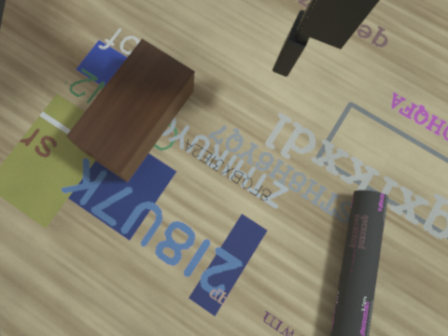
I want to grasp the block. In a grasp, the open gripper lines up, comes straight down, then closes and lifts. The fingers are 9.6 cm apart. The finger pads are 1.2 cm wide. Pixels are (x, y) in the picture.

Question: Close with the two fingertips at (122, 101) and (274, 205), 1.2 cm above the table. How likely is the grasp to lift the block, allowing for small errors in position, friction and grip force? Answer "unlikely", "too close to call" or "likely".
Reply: unlikely
